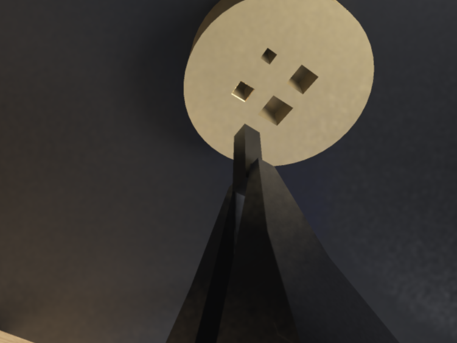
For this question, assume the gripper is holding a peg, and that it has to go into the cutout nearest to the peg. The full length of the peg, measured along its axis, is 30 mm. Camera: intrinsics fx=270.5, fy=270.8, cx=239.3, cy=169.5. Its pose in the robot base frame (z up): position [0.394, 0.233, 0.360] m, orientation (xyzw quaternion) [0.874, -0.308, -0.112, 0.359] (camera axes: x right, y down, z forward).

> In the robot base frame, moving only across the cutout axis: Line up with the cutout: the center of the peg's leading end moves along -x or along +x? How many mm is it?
0 mm
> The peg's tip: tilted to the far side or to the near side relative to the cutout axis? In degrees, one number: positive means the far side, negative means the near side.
2
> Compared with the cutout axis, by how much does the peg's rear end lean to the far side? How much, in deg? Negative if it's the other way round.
-2
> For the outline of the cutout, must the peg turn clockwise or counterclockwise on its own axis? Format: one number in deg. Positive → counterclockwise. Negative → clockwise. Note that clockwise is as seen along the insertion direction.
1
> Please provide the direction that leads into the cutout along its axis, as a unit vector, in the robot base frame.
[0.00, 0.00, -1.00]
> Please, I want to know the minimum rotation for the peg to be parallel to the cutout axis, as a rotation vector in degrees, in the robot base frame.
[2, 0, 0]
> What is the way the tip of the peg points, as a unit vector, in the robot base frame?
[0.00, -0.04, -1.00]
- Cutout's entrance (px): [242, 91]
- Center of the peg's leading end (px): [246, 134]
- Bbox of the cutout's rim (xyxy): [232, 81, 253, 101]
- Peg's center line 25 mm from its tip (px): [248, 177]
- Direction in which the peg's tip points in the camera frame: [0.00, -0.68, 0.74]
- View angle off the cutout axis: 28 deg
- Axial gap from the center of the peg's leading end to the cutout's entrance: 35 mm
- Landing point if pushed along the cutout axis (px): [243, 92]
